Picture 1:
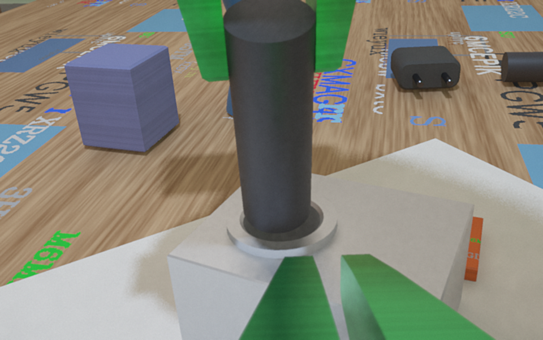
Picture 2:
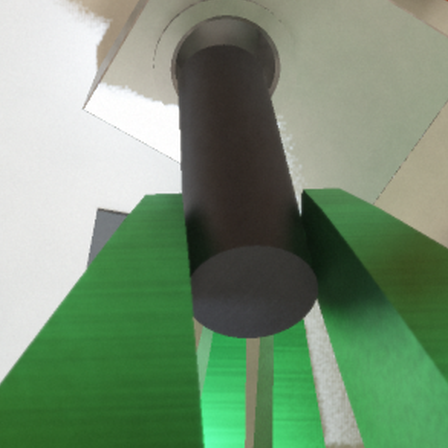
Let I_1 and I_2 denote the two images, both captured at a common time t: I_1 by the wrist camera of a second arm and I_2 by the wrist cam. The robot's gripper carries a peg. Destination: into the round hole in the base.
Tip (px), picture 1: [276, 206]
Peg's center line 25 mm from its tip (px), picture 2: [230, 148]
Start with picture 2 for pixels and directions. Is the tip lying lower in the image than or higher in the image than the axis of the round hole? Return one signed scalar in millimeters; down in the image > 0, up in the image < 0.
2.1
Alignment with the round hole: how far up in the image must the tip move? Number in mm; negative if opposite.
2.1
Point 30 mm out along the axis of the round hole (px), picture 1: [276, 126]
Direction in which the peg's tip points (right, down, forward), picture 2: [-0.01, -0.51, 0.86]
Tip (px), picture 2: [221, 83]
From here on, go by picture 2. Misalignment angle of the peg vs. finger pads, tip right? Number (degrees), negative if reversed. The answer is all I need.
1
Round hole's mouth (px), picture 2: [225, 69]
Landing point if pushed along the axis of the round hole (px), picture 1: [277, 220]
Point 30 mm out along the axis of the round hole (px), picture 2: [239, 104]
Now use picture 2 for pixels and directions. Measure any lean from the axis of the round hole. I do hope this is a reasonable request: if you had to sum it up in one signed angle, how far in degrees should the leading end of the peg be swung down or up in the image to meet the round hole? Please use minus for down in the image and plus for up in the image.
-17°
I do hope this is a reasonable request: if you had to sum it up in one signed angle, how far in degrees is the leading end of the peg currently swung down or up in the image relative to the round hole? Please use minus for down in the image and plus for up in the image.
+17°
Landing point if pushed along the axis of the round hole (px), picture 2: [219, 78]
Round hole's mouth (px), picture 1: [281, 216]
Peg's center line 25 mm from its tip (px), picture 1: [274, 145]
